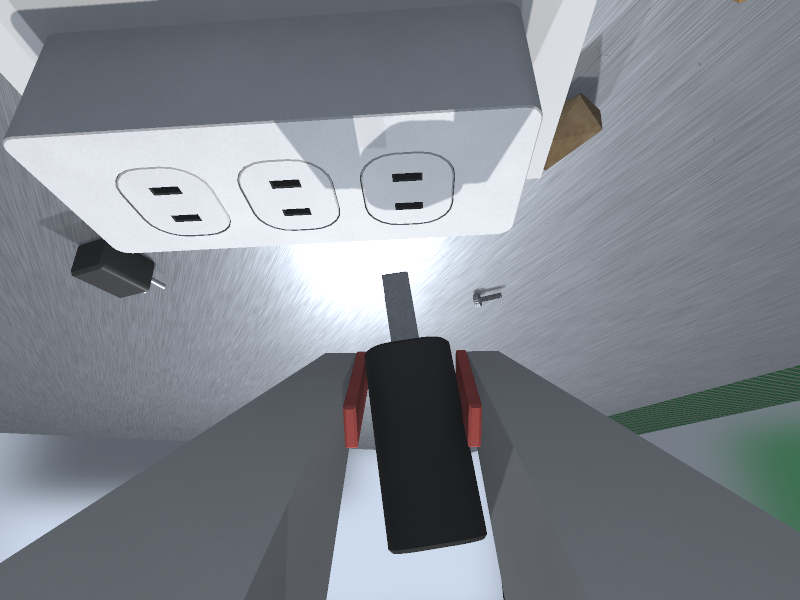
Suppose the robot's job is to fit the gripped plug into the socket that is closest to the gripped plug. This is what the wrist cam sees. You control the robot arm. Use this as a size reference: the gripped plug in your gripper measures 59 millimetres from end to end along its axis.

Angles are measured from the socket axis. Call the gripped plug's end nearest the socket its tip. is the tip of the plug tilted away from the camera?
no
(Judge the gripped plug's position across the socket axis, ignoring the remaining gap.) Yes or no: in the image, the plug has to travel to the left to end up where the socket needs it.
No
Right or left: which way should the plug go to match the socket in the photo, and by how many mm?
Right, 4.3 mm
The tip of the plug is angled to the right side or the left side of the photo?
It is angled to the left side.
